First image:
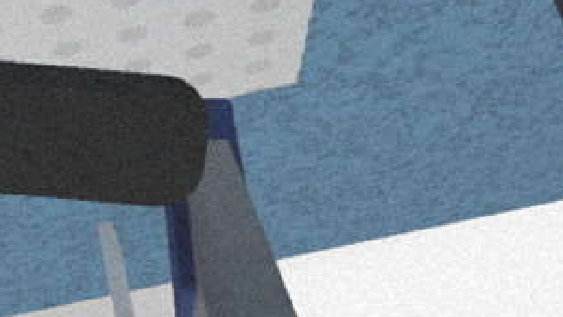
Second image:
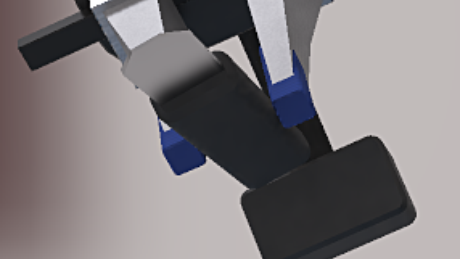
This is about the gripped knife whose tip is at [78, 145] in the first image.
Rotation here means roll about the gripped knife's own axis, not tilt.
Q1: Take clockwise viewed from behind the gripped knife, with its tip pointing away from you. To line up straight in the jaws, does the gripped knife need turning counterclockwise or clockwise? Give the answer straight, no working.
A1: Counterclockwise
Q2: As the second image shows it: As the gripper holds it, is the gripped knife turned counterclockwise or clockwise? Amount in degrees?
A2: 6° counterclockwise
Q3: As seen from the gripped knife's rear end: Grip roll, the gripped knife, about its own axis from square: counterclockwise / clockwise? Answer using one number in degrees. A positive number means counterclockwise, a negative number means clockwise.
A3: -6
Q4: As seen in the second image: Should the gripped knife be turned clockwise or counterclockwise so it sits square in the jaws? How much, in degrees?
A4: 6° clockwise
